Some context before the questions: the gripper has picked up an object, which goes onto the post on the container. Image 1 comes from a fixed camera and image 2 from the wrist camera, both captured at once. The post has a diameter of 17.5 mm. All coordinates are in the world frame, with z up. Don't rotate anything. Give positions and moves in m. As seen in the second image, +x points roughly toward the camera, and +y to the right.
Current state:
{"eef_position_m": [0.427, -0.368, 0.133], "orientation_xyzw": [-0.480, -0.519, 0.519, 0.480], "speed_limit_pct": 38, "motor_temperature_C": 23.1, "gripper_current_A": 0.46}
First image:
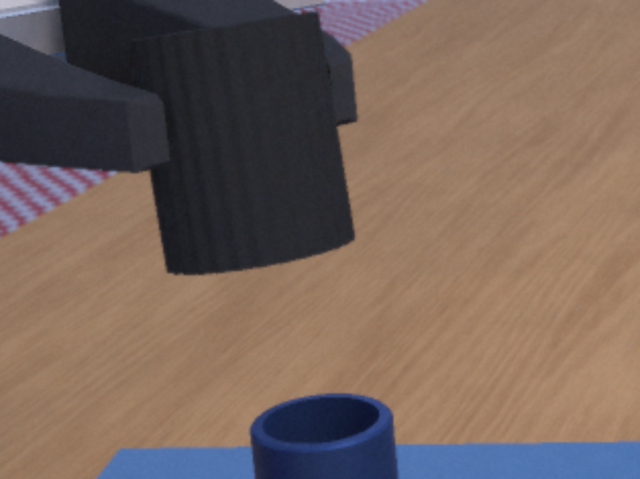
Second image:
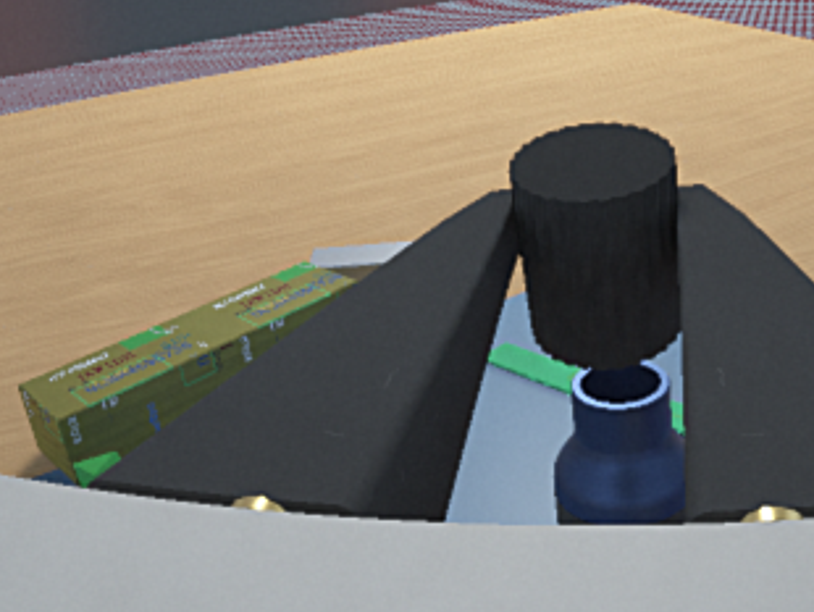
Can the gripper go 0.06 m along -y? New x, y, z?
[0.427, -0.428, 0.133]
